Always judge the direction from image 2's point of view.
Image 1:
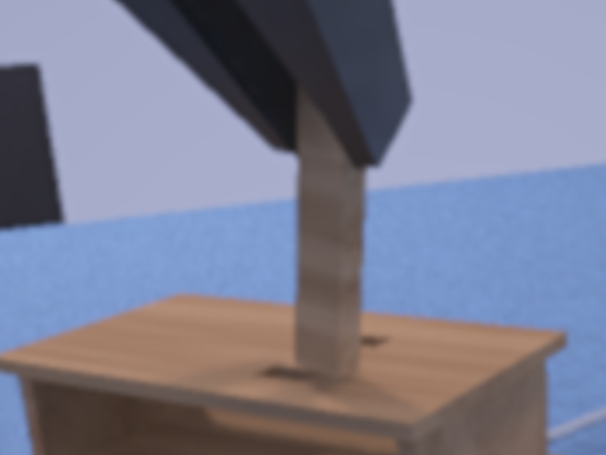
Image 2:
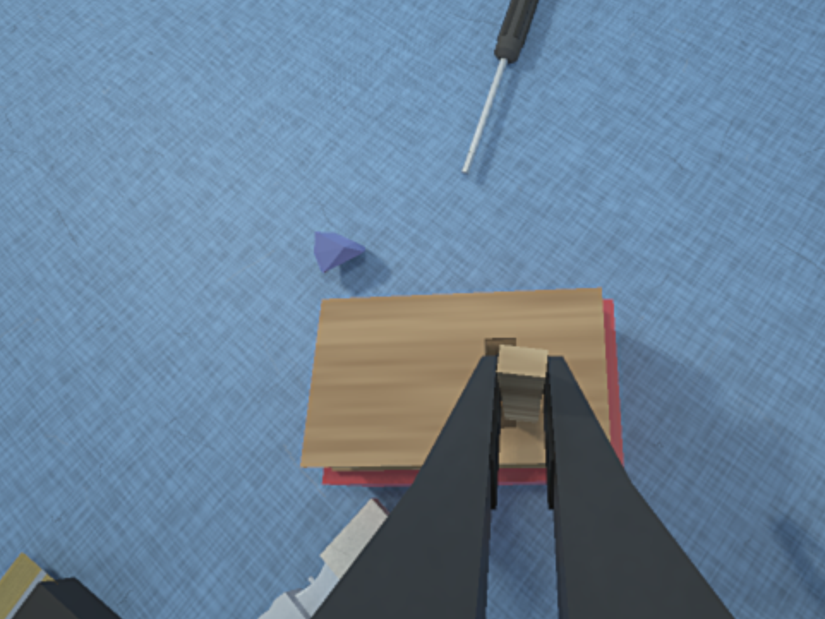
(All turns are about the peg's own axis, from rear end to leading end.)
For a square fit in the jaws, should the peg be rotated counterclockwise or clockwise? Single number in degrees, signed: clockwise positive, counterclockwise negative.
-6
